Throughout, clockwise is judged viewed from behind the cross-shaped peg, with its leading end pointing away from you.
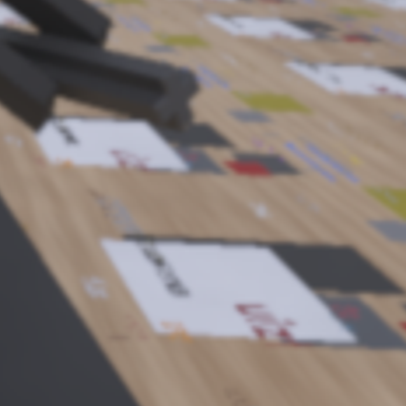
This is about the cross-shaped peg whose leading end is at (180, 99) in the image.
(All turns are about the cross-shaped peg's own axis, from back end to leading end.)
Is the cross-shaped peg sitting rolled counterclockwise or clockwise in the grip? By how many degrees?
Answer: Counterclockwise, 15°
